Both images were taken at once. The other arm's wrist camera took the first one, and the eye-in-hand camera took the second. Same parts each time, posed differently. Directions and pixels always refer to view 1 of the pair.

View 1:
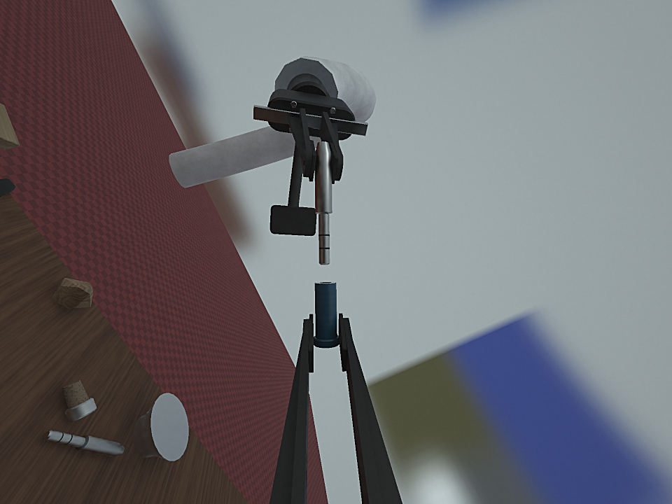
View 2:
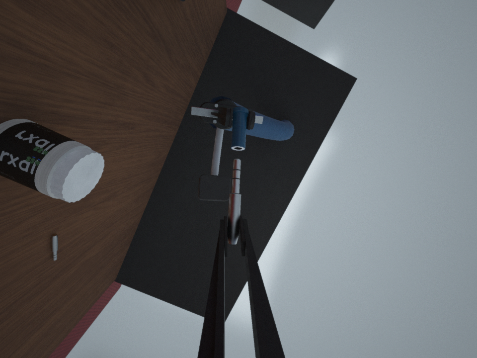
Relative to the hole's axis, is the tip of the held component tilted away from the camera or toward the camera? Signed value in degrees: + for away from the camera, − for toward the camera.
1

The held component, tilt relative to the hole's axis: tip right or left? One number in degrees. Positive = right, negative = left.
0
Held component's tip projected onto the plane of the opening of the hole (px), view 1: (324, 282)
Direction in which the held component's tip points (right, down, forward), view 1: [0.01, 1.00, 0.00]

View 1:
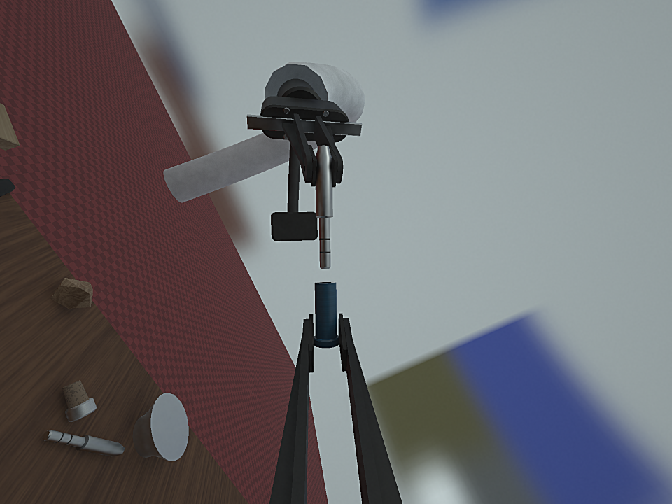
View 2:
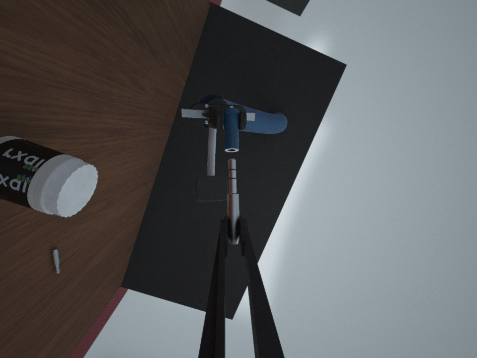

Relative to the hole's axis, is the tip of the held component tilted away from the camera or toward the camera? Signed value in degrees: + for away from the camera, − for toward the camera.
0

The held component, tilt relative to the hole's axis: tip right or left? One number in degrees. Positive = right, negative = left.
0
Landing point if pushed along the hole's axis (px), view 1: (325, 282)
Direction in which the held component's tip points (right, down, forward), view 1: [0.02, 1.00, -0.01]

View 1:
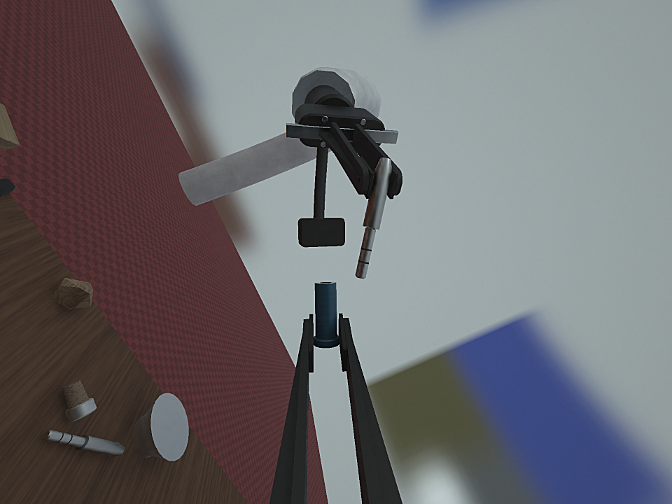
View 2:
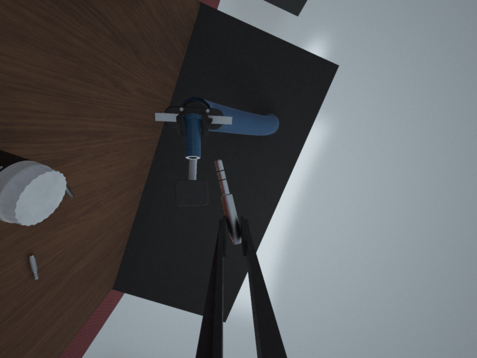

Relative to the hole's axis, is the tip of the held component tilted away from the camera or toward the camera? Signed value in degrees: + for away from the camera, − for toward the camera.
2

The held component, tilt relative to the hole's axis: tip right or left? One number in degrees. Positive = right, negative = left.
-13
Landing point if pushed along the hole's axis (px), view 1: (360, 281)
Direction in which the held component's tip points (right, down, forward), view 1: [-0.21, 0.98, 0.03]

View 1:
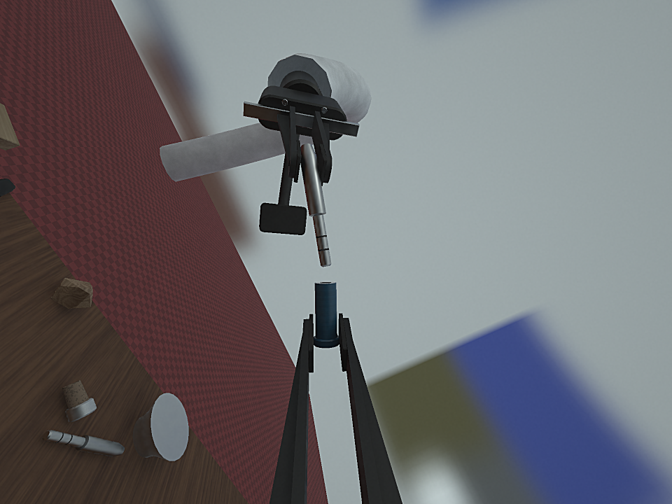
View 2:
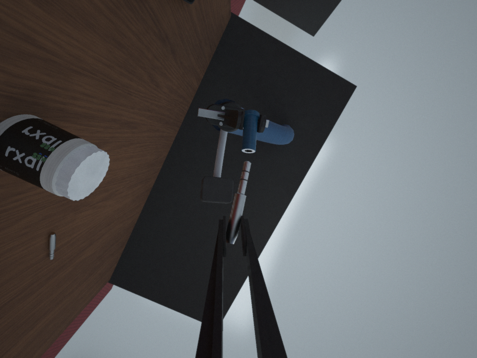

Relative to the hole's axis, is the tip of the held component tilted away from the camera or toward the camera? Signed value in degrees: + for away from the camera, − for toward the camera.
-1

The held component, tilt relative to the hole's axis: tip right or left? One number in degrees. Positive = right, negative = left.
9
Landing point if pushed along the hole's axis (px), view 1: (326, 282)
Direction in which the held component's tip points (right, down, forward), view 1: [0.16, 0.99, -0.02]

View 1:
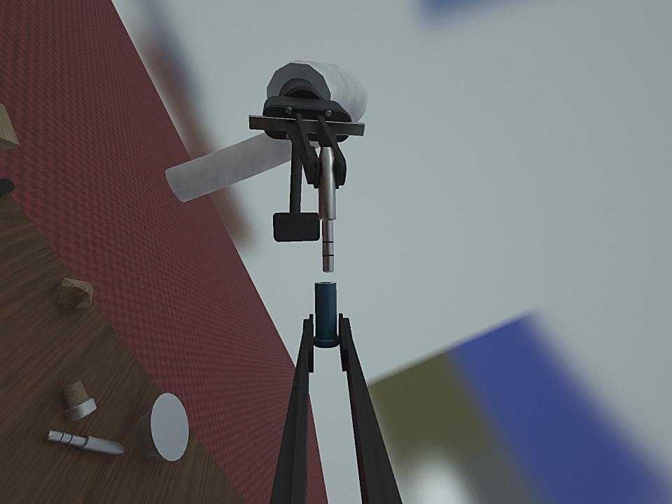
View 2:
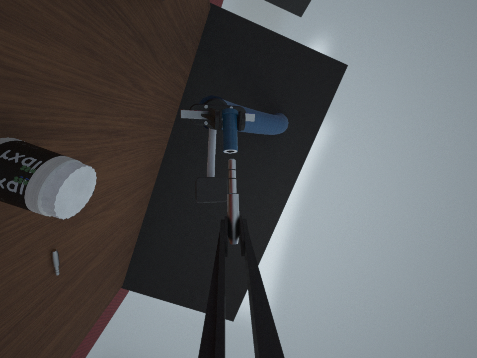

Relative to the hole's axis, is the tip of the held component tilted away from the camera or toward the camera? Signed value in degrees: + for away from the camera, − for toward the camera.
0

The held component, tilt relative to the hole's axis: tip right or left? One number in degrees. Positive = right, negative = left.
0
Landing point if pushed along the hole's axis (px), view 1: (328, 283)
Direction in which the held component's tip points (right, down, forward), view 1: [0.02, 1.00, -0.02]
